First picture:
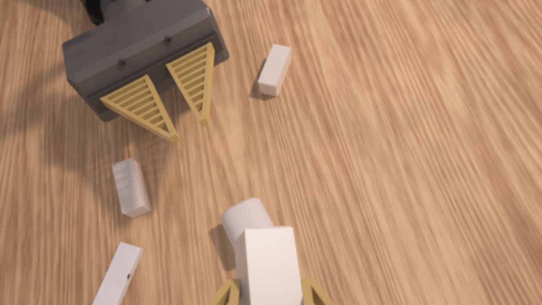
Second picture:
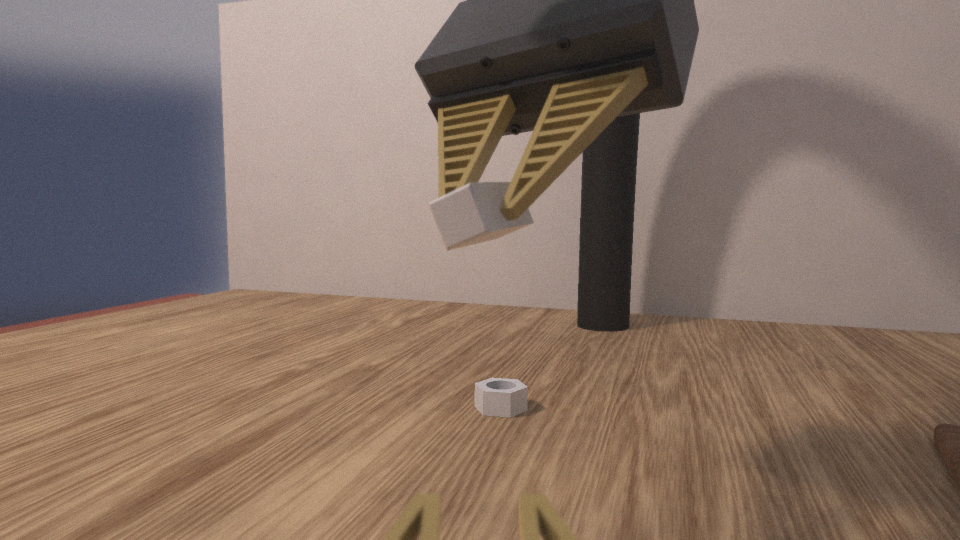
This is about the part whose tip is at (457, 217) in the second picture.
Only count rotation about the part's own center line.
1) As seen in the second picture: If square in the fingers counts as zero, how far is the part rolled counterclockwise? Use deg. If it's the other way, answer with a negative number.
17
